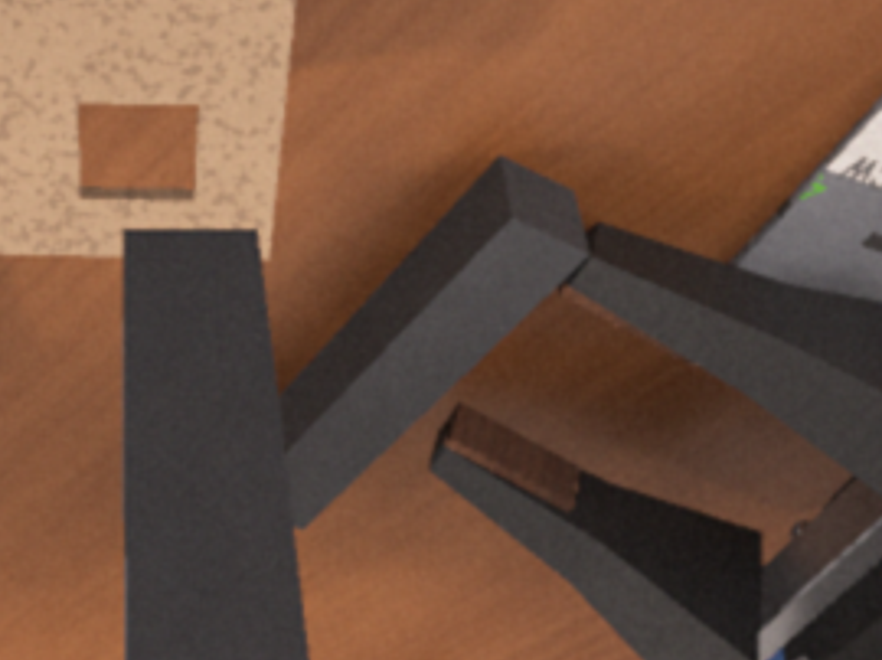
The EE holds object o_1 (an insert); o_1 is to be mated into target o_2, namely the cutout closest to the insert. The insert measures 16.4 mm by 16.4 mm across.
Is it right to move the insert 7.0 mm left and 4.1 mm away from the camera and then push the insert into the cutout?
No. Tilt the insert's back end 7° away from the camera, pivoting on its leading end. Then make that move, and guide it straight in.
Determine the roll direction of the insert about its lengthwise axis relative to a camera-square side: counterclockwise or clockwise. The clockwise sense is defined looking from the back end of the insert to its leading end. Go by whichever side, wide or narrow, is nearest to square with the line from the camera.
Clockwise
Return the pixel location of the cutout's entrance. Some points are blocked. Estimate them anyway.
(137, 153)
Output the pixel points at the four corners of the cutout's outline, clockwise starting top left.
(76, 103), (199, 105), (194, 201), (79, 198)
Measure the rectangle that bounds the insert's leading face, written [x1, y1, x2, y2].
[122, 228, 258, 335]
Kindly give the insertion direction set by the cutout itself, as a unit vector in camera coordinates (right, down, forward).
[0.03, -0.78, 0.63]
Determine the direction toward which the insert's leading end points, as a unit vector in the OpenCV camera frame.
[0.00, -0.69, 0.72]
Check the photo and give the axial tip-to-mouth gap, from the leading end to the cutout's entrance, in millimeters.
30.6
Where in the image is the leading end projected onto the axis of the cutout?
(131, 306)
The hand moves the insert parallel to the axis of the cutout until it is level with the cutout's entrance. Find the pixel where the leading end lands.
(188, 130)
